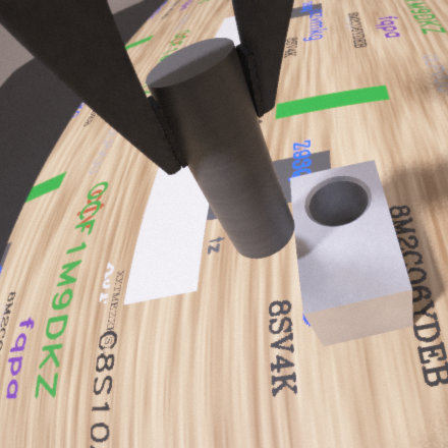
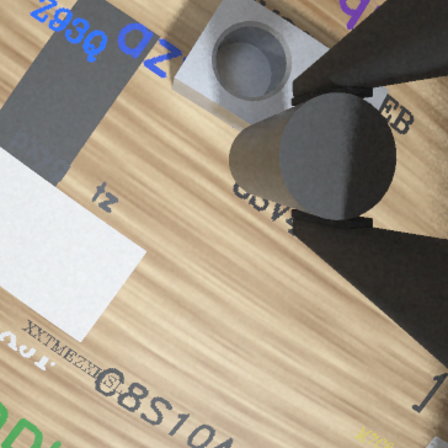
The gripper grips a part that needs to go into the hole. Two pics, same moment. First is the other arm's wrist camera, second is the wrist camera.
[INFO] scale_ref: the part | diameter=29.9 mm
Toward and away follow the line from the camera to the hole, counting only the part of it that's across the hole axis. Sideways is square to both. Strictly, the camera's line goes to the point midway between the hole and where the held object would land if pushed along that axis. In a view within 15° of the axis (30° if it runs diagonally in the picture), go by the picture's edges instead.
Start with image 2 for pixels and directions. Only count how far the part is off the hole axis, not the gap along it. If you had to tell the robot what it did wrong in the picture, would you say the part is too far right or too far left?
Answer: I'd say it's too far right.

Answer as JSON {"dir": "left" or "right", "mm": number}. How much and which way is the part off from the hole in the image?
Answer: {"dir": "right", "mm": 2}

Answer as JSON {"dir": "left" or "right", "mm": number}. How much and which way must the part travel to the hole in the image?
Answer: {"dir": "left", "mm": 2}

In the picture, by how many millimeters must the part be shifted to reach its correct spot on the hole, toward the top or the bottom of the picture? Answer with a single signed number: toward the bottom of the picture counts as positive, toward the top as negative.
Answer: -43 mm

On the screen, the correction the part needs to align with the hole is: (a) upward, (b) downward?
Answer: (a) upward
